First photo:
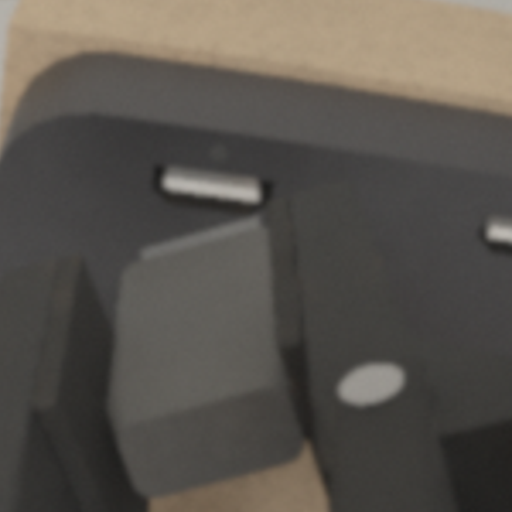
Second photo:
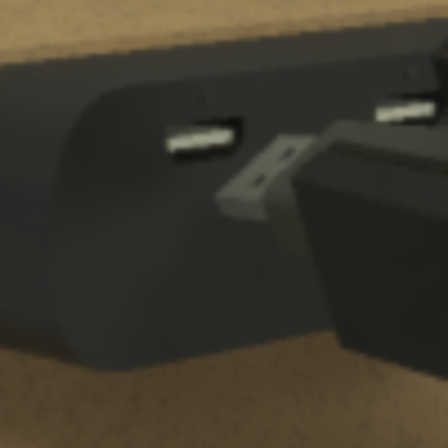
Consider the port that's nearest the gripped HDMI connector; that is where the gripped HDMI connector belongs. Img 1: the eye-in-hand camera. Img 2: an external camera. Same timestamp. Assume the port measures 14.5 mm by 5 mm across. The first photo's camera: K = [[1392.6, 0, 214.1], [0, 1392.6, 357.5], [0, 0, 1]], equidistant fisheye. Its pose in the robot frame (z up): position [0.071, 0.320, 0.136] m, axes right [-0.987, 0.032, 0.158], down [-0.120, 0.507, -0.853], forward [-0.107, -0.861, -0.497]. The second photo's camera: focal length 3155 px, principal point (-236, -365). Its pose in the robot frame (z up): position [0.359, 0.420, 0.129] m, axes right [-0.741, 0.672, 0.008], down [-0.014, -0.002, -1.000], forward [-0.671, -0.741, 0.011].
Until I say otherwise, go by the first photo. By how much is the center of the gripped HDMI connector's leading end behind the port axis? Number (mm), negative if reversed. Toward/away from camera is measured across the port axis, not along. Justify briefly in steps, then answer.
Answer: The first photo: tip at (206, 249), port at (211, 191)
The second photo: tip at (252, 181), port at (205, 140)
Let g be the gap along the axis, d the offset away from the first photo's camera, and s the offset to the right in the first photo
s ≈ -0.7 mm
In the first photo it looks 6.6 mm out along the axis: 0.4 g + 0.92 d = 6.6
In the second photo it looks 6.2 mm out along the axis: 0.76 g + 0.23 d + 0.61 s = 6.2
Solving: g = 7.5 mm, d = 3.9 mm
=> 3.9
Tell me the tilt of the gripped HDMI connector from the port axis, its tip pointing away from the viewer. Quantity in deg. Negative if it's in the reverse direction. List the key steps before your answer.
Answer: Tip at (206, 249)
30 mm back along its center line: (209, 367)
If it were straight, that would be at (206, 384)
The difference has a component of 16.2 px toward the viewer
At about 8.88 px/mm, that's 16.2 / 8.88 = 1.8 mm
Its rear end leans asin(1.8 / 30) = 3° that way, so its tip points away from the viewer
=> 3
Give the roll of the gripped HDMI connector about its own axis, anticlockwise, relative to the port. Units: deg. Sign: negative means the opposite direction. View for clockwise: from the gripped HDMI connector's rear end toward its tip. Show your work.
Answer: Across its tip, its midline runs from (148, 265) to (264, 232)
Matched to the port, that would run from (146, 240) to (265, 257)
So it's rolled about 26° anticlockwise
=> 26
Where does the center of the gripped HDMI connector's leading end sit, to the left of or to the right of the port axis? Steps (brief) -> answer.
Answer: Tip at (206, 249), port at (211, 191)
Gap along the axis ≈ 7.6 mm
Pushed straight in, it lands at (206, 221)
Its miss has a component of 5.7 px to the left
Scale that way ≈ 8.34 px/mm
Offset = 5.7 / 8.34 = 0.7 mm
=> left
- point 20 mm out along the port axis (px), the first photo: (212, 266)
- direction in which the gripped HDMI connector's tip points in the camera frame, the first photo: [-0.02, -0.45, 0.89]
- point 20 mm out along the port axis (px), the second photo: (333, 160)
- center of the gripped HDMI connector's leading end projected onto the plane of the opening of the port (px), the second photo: (204, 173)
